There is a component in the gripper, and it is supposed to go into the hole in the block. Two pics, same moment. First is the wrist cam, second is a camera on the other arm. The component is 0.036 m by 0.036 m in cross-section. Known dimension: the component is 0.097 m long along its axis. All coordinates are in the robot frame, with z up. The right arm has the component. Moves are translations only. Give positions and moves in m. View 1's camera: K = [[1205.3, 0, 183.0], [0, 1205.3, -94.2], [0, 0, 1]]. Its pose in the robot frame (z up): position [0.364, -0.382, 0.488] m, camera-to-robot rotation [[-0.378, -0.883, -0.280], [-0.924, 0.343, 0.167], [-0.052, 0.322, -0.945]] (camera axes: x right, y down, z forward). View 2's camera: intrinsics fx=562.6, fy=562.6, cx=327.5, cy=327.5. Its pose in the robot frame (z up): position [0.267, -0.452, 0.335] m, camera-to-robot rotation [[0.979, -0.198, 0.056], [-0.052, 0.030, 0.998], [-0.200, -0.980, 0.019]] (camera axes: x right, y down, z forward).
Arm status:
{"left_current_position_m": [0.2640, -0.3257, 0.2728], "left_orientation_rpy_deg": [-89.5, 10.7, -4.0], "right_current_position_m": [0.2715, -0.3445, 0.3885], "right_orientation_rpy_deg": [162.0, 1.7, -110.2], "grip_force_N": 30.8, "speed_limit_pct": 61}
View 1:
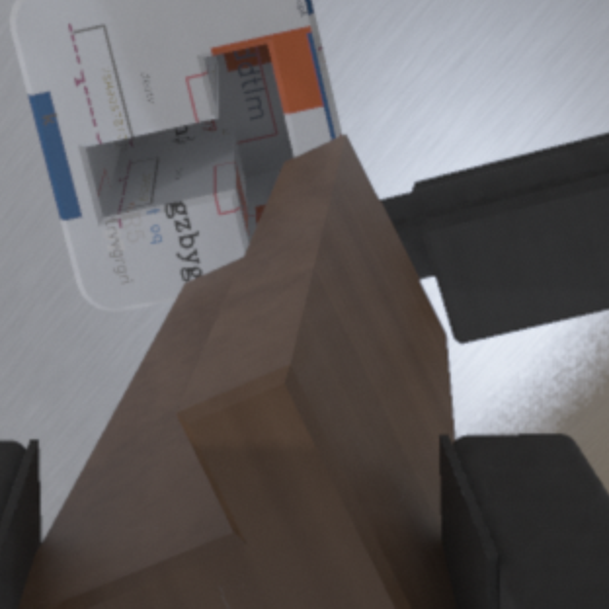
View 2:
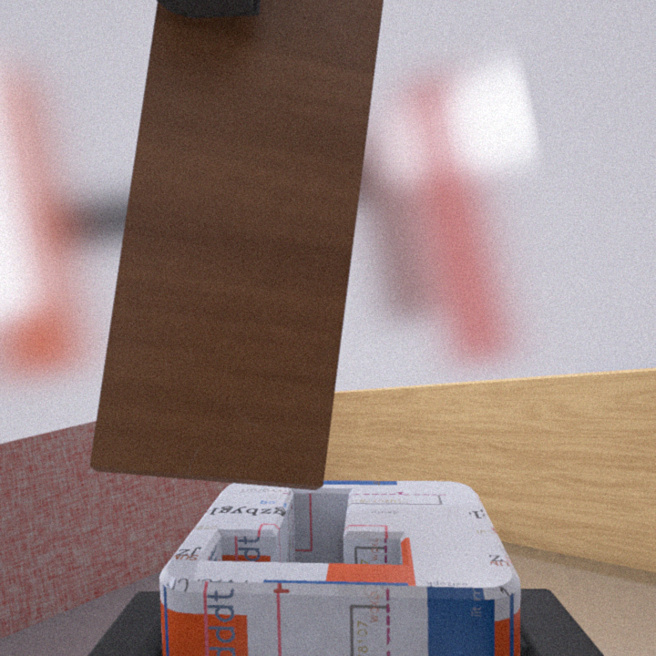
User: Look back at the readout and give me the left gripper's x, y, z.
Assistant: [0.2640, -0.3257, 0.2728]
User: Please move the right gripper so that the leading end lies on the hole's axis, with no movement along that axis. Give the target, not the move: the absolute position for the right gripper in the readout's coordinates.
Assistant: [0.2901, -0.3323, 0.3864]
